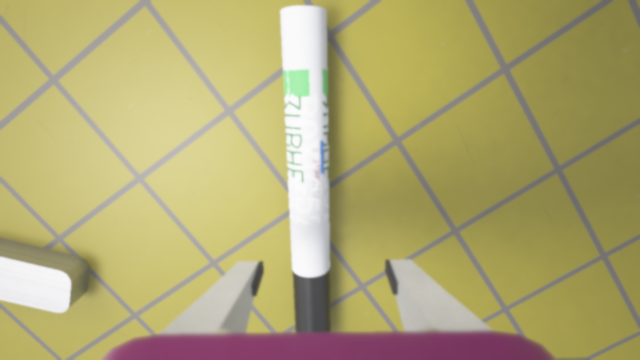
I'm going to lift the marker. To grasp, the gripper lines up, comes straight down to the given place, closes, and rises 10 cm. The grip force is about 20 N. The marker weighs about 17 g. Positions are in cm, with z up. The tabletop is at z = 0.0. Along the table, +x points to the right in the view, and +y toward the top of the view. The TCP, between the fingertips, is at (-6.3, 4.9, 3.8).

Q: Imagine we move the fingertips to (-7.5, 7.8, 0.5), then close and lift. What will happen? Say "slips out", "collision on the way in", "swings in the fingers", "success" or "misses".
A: success

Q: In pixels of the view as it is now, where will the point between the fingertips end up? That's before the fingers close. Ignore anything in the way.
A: (291, 159)

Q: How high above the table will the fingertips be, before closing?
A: 0.5 cm

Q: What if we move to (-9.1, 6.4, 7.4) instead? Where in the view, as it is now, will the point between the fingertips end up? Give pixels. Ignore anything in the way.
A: (195, 287)

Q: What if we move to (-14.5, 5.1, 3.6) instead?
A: (77, 258)

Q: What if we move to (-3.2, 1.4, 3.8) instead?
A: (407, 353)

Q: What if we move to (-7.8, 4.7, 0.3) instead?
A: (287, 228)
